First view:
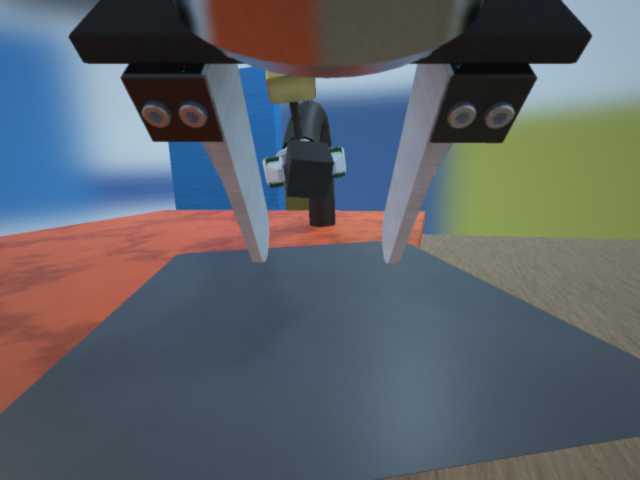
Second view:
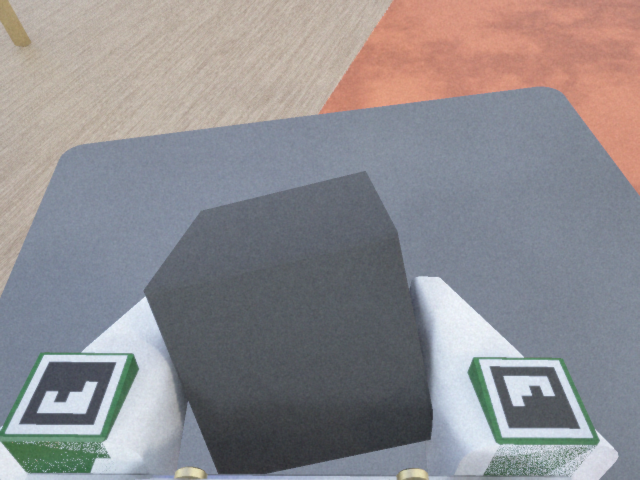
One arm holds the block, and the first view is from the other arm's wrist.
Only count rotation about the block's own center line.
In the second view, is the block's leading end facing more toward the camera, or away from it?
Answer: away
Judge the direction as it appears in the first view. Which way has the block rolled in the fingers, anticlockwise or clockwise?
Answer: clockwise
